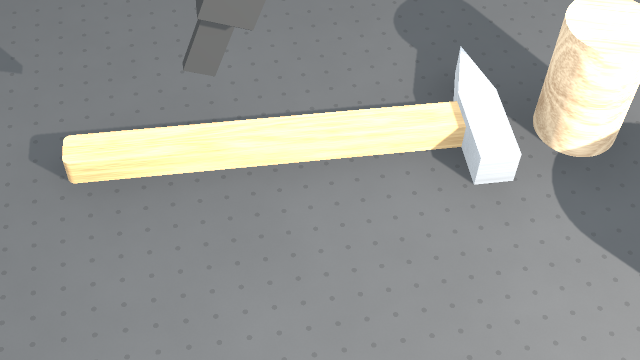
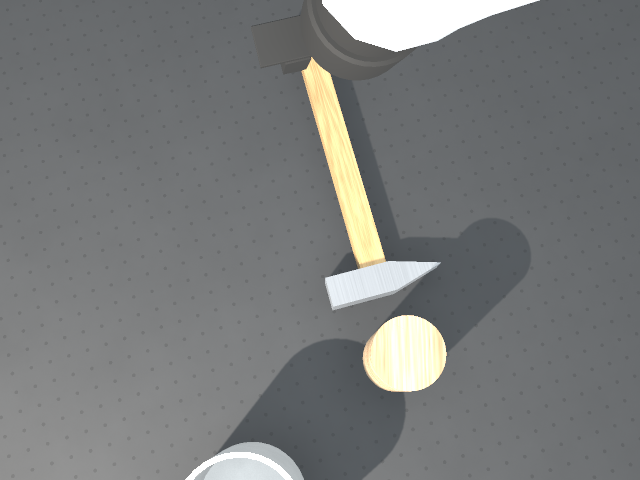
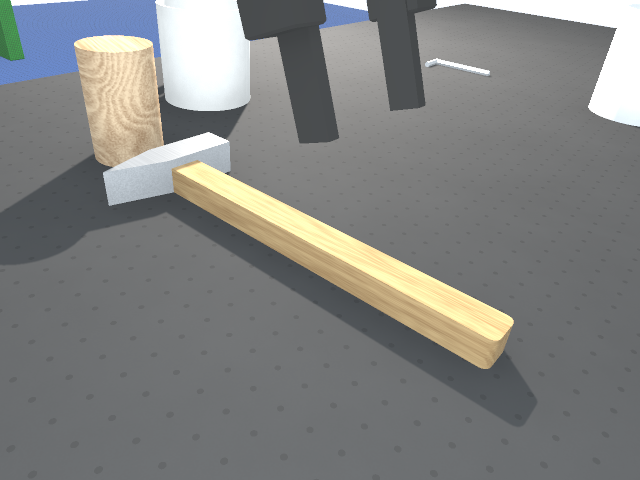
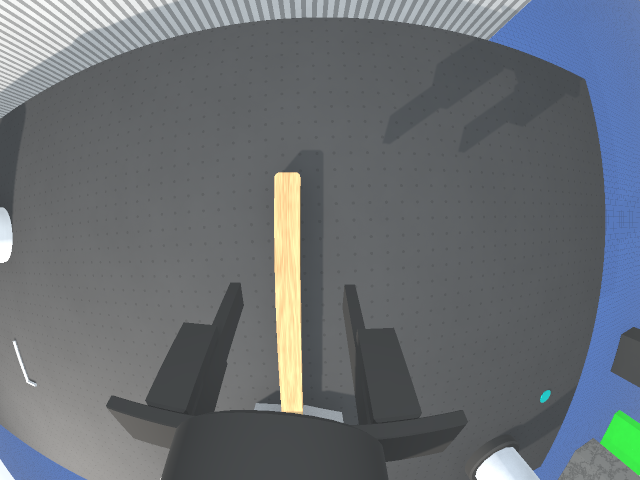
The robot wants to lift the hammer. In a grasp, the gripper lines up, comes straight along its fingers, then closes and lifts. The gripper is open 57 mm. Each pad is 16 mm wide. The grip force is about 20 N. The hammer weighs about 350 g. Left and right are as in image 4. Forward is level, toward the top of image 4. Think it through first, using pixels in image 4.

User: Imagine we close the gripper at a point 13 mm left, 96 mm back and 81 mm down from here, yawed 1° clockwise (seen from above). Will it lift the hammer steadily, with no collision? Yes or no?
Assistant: Open fingertips: (256, 366) and (317, 369)
Their height above the table: 9 mm
Way in: clear.
The fingers overlap it by 12 mm from their tips.
Width at the pads: 21 mm
Once gripped, the pads press on it head-on.
Weight: about 350 g
Center of mass: (289, 406)
The pads can hold that.
Answer: Yes
